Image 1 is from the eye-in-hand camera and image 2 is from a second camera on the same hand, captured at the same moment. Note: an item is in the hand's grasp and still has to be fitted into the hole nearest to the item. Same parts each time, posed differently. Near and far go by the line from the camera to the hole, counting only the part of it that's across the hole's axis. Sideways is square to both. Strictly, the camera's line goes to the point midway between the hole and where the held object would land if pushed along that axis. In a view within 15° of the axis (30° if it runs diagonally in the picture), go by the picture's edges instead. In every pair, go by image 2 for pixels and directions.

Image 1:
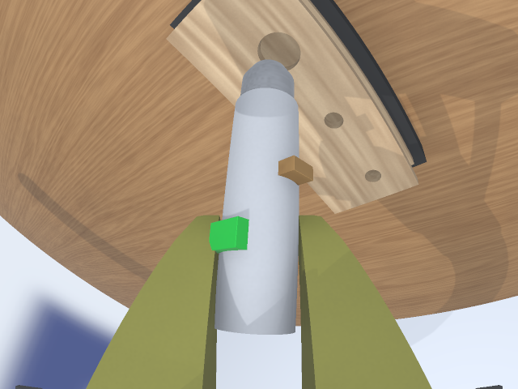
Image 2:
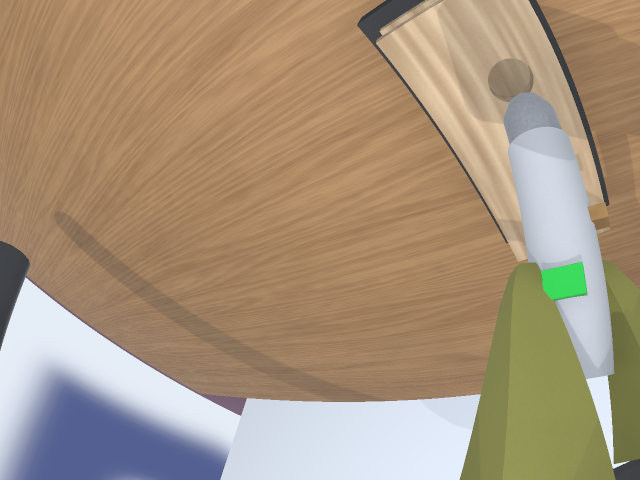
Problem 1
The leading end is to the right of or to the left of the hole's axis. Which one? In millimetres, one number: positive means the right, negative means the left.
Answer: +0.1
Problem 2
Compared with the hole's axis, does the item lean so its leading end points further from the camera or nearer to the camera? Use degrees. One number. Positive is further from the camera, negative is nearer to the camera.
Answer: -21
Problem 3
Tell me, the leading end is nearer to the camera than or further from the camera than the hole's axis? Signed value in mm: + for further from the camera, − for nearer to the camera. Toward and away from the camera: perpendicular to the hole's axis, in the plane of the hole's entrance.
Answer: -0.1
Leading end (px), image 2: (525, 105)
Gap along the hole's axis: 18.7 mm

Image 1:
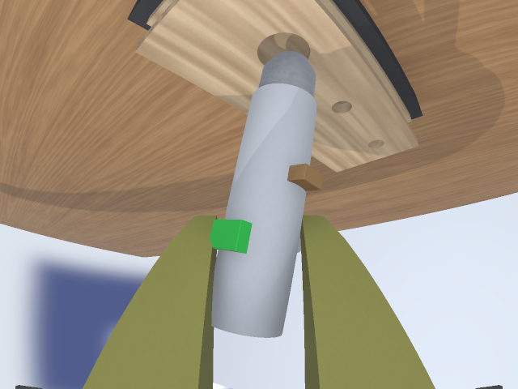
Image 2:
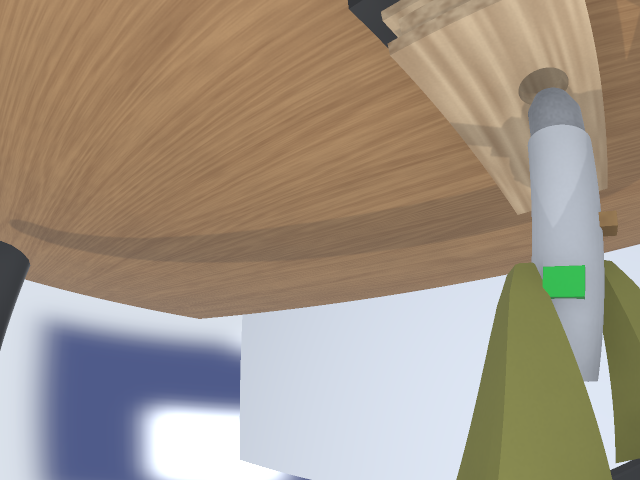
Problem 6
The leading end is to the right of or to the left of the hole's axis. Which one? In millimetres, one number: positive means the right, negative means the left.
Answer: +0.6
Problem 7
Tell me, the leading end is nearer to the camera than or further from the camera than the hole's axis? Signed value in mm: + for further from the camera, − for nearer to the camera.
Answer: +2.2
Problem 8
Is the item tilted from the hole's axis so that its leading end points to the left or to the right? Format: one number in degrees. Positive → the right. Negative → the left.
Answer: +11
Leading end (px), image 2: (552, 100)
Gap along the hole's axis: 3.5 mm

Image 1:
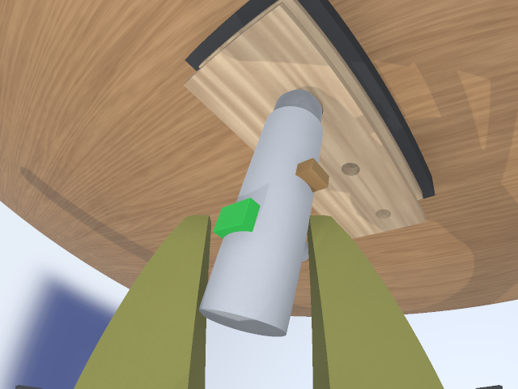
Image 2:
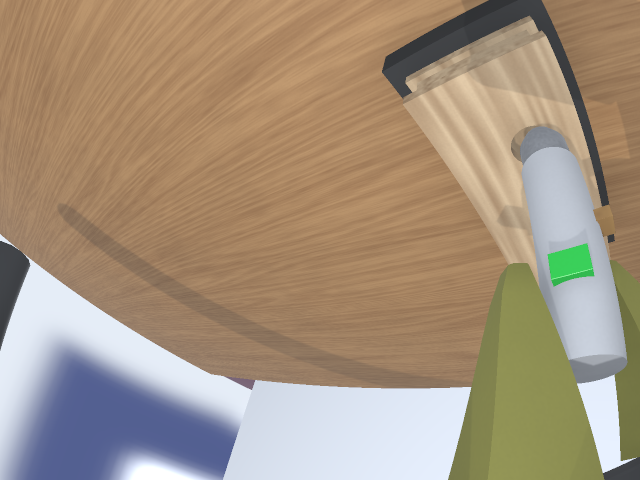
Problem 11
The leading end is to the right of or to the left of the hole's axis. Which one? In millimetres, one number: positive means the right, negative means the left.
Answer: +2.8
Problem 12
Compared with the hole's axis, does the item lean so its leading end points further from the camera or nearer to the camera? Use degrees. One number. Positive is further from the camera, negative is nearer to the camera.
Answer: 0
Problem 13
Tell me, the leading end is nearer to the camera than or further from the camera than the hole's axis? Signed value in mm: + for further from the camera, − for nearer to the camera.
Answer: -3.8
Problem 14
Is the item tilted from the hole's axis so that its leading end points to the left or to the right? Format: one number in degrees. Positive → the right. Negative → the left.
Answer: 0
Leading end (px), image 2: (540, 140)
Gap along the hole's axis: 3.4 mm
